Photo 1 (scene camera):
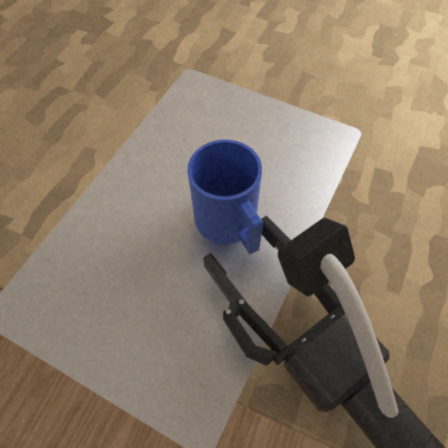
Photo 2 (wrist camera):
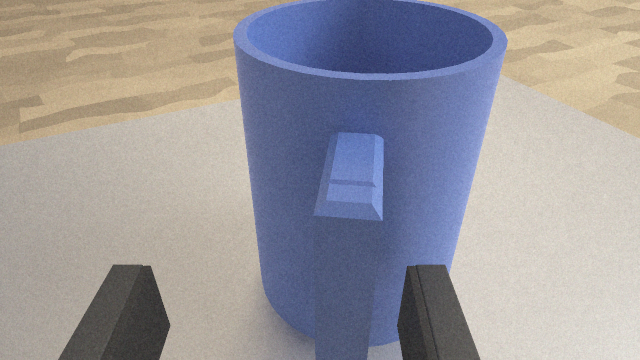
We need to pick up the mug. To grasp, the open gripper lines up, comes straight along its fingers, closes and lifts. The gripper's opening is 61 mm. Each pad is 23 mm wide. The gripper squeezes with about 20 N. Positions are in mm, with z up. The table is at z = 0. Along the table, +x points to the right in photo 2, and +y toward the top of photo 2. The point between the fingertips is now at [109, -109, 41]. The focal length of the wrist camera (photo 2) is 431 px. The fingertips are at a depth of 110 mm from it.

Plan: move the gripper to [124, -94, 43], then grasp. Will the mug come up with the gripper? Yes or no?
Yes
